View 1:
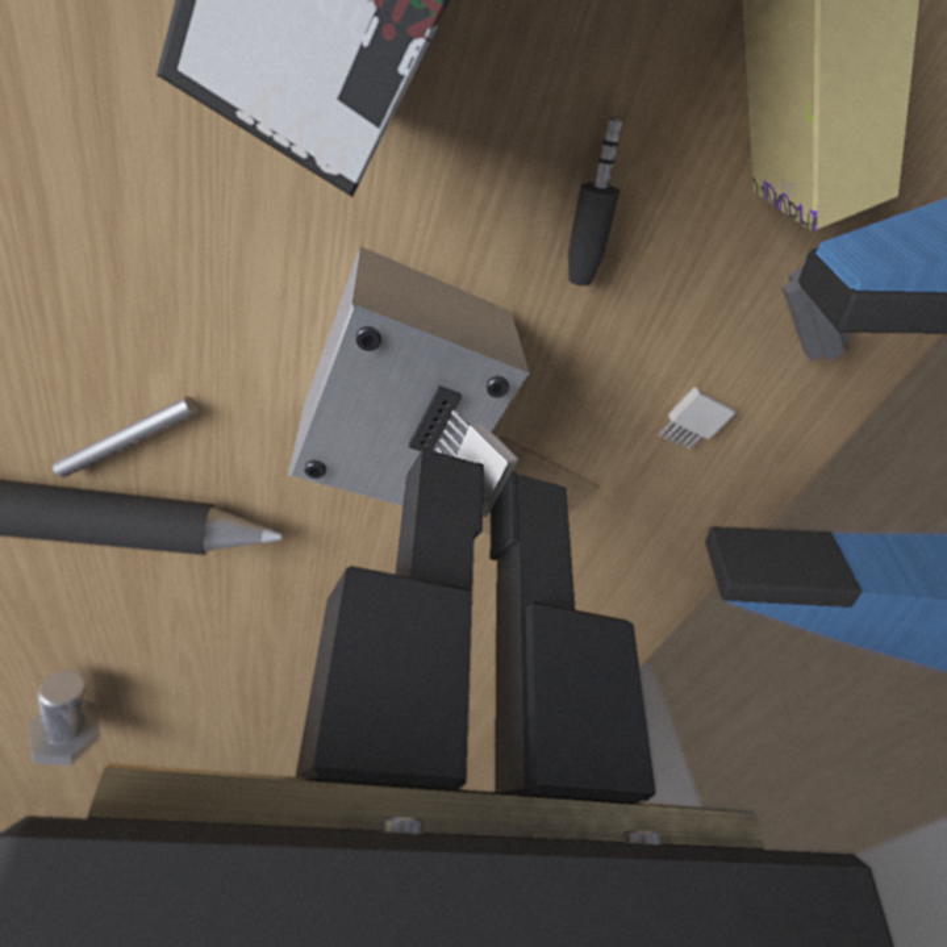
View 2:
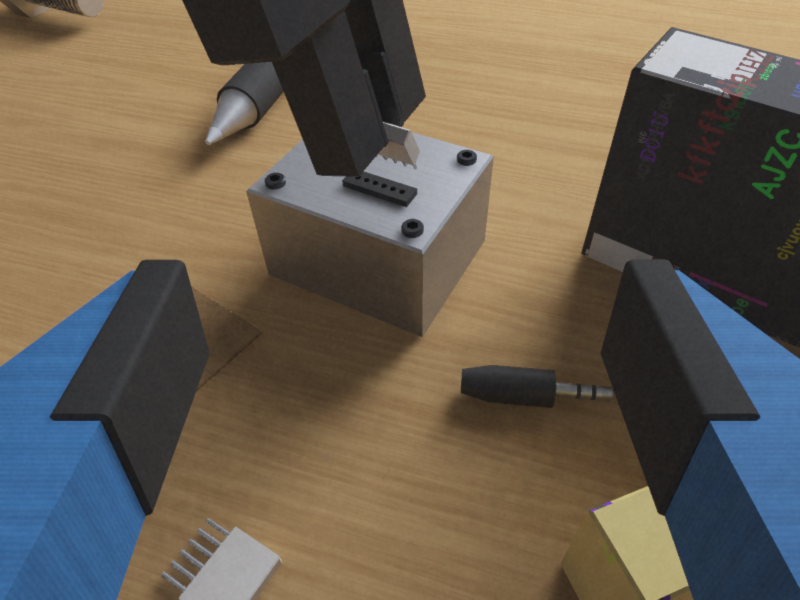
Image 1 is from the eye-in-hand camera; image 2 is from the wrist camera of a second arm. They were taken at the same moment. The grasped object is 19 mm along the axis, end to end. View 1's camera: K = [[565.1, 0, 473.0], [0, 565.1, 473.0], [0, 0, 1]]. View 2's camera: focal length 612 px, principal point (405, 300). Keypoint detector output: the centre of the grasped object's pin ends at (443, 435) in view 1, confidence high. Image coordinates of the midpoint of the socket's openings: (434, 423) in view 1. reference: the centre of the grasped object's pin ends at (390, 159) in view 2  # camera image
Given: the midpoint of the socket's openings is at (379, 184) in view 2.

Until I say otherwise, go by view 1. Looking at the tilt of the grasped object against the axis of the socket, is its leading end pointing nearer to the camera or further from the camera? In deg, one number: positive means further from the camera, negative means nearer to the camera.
-11
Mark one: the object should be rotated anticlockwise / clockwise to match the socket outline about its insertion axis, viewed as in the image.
clockwise
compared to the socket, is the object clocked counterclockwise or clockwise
counterclockwise
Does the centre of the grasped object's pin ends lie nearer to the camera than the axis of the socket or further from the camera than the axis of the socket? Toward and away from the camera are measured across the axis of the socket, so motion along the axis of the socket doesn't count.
Nearer
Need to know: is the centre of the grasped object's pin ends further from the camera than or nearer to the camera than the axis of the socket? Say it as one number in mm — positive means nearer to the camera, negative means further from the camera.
3.2
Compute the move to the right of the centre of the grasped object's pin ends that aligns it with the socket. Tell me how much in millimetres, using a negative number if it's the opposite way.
-1.9
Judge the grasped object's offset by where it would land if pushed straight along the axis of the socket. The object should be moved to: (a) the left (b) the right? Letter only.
a
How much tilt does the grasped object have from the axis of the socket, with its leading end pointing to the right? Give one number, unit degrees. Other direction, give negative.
-32
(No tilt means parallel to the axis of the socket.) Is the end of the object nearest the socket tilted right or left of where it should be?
left
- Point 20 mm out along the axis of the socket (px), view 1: (438, 481)
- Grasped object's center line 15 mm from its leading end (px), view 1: (485, 479)
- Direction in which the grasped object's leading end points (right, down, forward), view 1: [-0.61, -0.64, 0.47]
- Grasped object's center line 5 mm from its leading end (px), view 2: (386, 151)
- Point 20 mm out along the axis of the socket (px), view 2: (374, 113)
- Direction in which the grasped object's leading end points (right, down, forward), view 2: [0.19, 0.14, 0.97]
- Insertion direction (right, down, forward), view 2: [0.02, 0.66, 0.75]
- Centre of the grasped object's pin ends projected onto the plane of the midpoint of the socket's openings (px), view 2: (392, 189)
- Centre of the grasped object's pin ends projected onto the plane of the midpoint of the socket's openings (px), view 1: (441, 412)
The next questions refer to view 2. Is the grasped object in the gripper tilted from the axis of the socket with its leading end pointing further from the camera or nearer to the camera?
Further
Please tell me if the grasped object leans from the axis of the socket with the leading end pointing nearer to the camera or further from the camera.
Further
